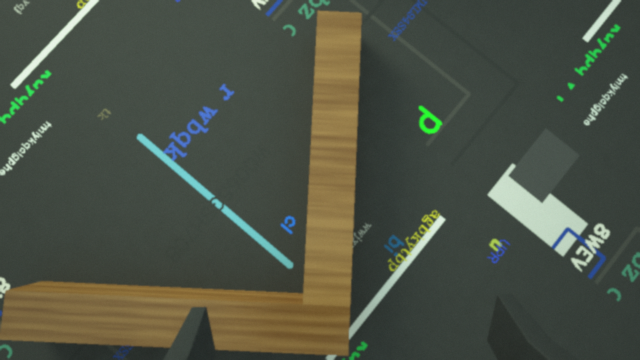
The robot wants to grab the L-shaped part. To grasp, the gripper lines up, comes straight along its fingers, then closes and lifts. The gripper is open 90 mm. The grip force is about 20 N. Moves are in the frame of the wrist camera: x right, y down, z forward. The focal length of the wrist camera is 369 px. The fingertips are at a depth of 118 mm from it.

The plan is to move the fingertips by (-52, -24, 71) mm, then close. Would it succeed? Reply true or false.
false

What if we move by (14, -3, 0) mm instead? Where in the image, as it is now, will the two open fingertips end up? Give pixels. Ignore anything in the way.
(255, 322) and (535, 310)

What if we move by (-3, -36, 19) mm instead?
(218, 211) and (460, 202)

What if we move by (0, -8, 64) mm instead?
(249, 262) and (431, 254)

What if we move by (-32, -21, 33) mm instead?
(157, 247) and (377, 238)

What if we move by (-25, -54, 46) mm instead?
(186, 167) and (388, 159)

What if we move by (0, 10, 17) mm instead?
(225, 340) and (470, 329)
